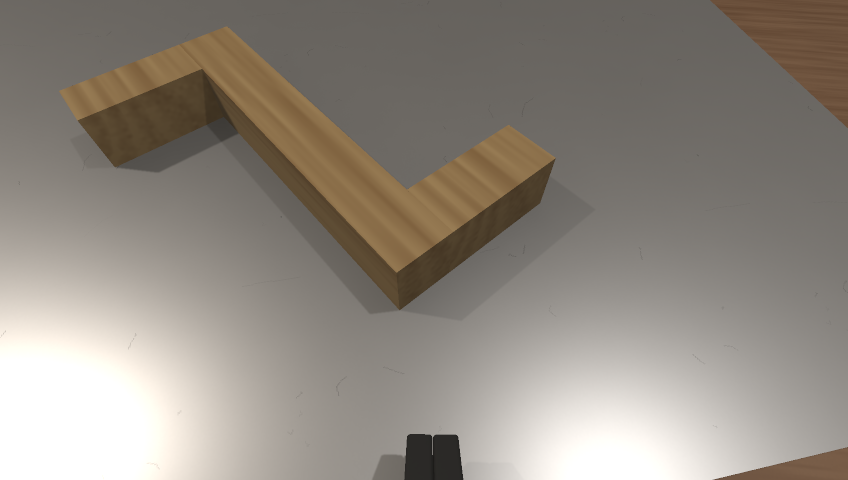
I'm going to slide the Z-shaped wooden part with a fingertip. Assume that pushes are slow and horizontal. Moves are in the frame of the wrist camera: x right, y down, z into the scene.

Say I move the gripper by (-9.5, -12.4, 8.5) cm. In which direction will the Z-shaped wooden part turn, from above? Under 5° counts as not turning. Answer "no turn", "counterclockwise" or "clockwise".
no turn
